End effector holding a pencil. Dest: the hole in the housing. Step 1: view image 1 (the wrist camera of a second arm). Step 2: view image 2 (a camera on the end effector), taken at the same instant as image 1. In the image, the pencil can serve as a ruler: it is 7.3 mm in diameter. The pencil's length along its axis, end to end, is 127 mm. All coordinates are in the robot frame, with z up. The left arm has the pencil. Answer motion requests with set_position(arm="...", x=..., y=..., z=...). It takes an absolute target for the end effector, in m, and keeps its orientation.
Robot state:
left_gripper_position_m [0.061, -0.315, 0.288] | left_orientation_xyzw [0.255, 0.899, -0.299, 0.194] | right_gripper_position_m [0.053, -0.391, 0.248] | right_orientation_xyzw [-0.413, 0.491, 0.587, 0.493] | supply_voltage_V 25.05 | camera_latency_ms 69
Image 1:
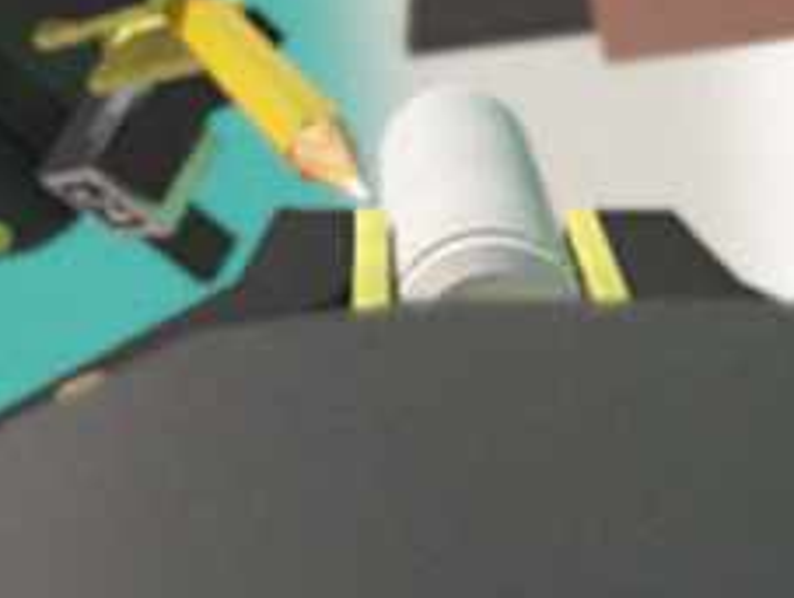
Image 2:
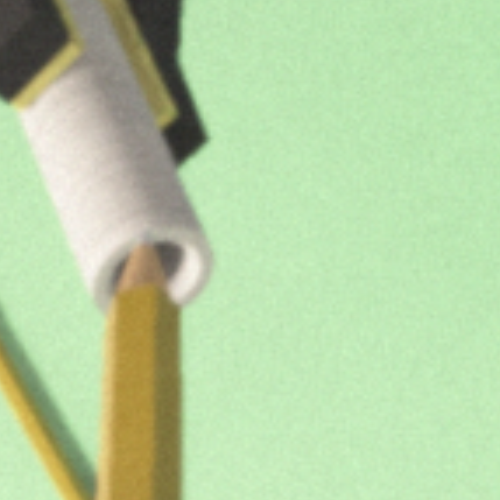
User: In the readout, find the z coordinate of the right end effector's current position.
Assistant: 0.248 m
